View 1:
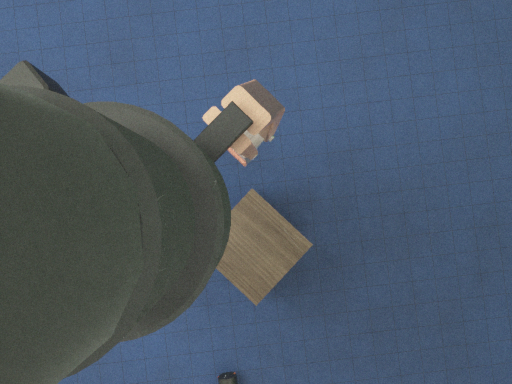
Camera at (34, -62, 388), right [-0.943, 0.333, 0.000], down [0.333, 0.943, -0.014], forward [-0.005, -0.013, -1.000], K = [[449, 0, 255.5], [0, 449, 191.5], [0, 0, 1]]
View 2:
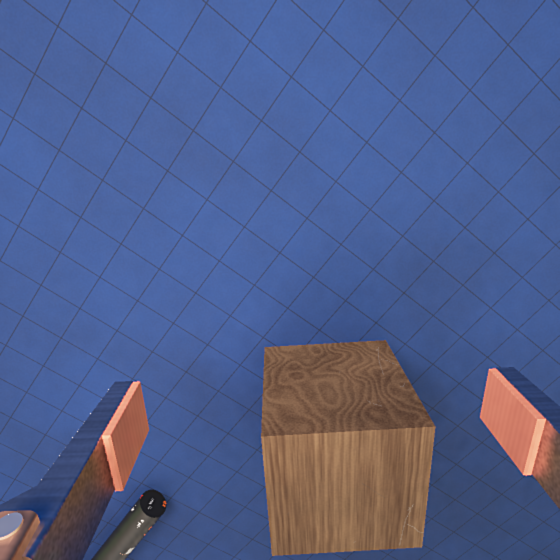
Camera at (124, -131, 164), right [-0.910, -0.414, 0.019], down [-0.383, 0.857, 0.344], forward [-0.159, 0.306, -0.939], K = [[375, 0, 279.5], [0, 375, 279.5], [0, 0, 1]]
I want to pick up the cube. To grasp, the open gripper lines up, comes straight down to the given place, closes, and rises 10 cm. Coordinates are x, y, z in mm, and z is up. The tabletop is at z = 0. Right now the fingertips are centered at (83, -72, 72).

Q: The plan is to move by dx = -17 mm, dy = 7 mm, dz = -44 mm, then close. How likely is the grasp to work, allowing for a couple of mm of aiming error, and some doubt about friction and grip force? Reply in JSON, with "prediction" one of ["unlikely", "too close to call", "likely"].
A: {"prediction": "unlikely"}

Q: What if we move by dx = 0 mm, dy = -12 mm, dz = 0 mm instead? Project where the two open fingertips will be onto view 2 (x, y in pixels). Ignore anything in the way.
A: (158, 373) and (507, 361)

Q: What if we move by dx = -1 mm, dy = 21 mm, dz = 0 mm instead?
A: (128, 457) and (447, 445)

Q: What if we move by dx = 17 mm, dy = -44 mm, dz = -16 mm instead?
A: (150, 235) and (493, 224)

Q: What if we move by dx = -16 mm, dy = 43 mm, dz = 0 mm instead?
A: (151, 517) and (447, 506)

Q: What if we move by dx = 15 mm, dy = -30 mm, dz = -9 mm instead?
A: (134, 288) and (483, 276)

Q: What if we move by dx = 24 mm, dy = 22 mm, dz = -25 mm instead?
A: (86, 383) and (359, 373)
